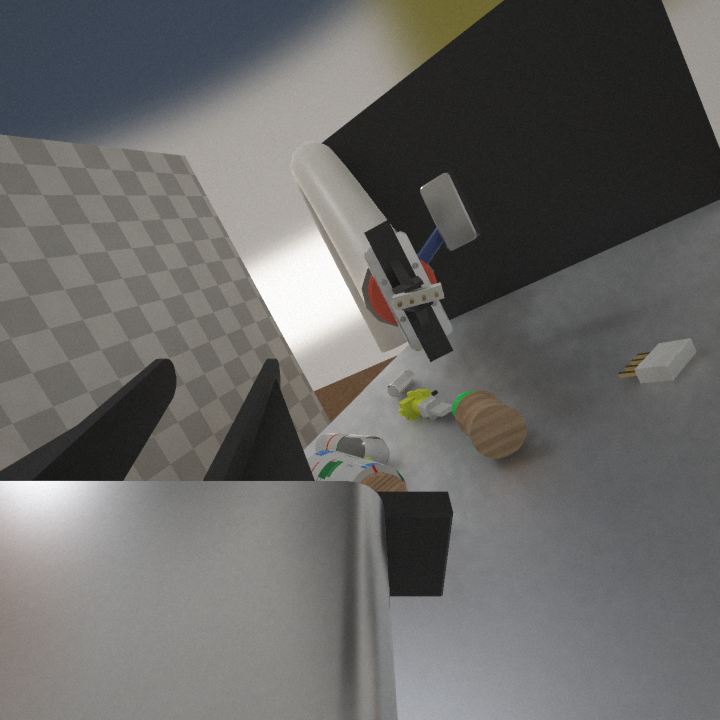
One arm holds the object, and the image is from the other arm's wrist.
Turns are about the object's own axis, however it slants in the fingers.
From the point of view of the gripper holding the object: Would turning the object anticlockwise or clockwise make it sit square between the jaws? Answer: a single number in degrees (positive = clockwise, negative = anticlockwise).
12
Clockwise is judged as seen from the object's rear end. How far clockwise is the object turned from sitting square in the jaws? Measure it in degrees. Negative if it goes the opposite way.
-12
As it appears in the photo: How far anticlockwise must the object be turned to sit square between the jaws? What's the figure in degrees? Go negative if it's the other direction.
12
